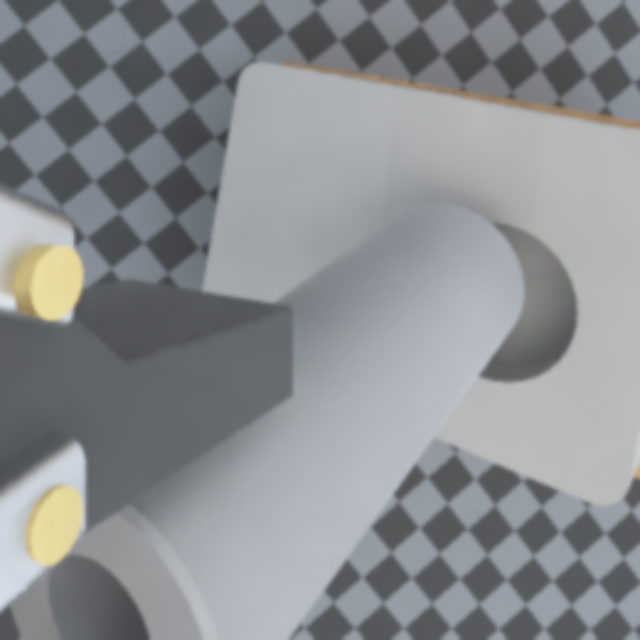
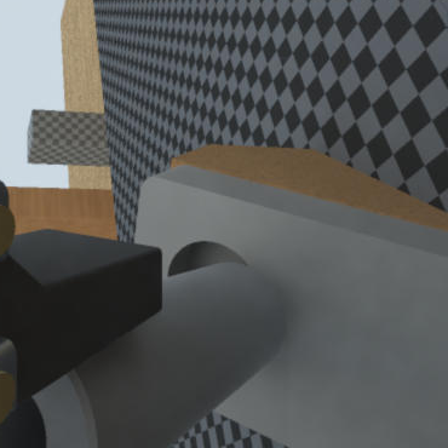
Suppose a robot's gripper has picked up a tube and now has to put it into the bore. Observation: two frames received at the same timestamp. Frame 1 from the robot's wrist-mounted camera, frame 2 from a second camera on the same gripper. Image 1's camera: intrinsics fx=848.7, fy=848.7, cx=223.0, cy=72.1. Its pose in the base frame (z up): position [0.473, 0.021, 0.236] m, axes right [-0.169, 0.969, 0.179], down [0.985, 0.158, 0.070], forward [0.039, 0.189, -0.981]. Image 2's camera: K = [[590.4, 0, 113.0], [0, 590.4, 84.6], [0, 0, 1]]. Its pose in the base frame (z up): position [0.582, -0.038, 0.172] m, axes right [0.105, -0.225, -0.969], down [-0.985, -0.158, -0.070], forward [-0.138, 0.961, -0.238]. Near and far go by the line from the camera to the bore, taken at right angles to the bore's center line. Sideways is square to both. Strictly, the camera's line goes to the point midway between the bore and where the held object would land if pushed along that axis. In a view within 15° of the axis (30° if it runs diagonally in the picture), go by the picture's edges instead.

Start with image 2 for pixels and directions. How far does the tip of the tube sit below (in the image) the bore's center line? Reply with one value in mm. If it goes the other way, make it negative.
8

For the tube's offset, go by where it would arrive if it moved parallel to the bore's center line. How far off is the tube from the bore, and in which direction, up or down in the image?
8 mm down

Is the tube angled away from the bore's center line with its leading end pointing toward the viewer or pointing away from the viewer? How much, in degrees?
Away, 10.3°

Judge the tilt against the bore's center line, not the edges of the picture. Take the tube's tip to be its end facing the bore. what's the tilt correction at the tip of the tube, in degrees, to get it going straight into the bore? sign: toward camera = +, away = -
+10.3°

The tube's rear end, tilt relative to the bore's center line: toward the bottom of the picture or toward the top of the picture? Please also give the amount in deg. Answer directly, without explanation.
Up, 7.4°

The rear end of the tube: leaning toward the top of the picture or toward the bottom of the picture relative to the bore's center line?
Up

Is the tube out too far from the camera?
No

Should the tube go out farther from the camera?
Yes

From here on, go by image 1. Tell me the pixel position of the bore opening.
(494, 301)

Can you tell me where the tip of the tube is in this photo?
(445, 276)

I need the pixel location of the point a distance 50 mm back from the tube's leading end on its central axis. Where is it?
(302, 418)

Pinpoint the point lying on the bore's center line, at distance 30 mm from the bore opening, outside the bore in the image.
(433, 336)

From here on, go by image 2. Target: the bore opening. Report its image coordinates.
(212, 290)

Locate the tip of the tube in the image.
(233, 316)

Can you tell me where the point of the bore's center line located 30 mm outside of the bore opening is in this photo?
(159, 338)

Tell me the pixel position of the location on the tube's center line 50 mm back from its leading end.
(141, 363)

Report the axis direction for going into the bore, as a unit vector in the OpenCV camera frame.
[0.53, -0.06, 0.84]

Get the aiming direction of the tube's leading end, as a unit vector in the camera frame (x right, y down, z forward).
[0.51, 0.16, 0.85]

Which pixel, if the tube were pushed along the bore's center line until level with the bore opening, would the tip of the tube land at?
(238, 310)

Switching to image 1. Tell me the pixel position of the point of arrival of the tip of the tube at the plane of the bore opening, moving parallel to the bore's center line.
(452, 273)
